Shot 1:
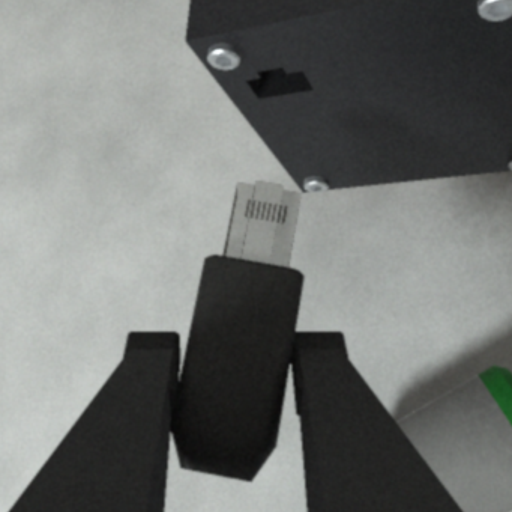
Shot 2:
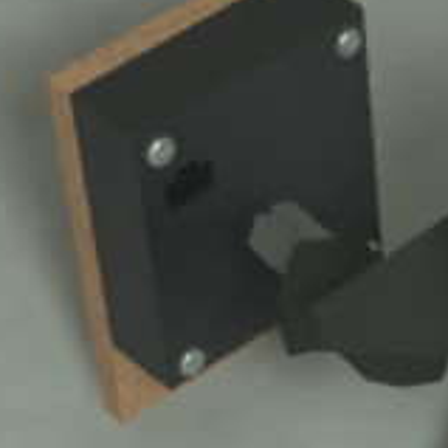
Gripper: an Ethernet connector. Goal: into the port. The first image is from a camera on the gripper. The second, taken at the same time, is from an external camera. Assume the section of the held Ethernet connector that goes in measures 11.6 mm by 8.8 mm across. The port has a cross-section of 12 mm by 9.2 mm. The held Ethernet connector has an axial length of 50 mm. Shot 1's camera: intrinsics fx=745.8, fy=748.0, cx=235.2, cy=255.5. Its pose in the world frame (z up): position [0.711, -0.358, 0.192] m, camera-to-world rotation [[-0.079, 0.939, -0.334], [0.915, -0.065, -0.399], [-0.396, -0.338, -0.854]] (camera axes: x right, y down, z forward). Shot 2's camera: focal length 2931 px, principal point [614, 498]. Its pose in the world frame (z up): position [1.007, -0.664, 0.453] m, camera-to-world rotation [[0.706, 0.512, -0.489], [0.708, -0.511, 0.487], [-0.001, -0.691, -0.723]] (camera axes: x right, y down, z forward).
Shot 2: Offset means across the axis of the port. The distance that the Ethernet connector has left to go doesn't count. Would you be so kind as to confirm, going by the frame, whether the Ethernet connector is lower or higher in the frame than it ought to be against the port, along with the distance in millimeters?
Higher, 3.5 mm
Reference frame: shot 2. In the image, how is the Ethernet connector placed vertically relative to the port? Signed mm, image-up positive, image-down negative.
+3.5 mm
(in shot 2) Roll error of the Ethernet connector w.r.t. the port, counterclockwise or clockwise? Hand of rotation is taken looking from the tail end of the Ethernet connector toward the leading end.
Clockwise
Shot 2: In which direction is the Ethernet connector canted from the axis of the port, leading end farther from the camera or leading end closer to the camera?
Farther
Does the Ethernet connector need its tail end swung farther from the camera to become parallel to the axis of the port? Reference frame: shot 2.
Yes
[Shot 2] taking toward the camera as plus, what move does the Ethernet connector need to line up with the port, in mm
-3.0 mm
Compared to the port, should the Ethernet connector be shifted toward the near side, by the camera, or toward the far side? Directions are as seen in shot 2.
Toward the far side, 3.0 mm.
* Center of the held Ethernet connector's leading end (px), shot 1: [268, 193]
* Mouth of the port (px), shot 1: [279, 85]
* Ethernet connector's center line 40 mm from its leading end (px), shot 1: [227, 414]
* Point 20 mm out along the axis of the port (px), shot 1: [273, 176]
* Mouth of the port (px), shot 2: [189, 186]
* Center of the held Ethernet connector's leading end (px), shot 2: [275, 226]
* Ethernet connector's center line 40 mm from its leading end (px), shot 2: [395, 336]
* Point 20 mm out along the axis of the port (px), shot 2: [254, 232]
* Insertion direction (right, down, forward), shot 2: [-0.71, -0.51, 0.49]
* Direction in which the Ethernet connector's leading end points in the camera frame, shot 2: [-0.62, -0.56, 0.54]
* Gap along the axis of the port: 25.7 mm
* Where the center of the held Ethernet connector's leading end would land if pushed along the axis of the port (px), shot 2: [191, 166]
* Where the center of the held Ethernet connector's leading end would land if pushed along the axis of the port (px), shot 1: [277, 72]
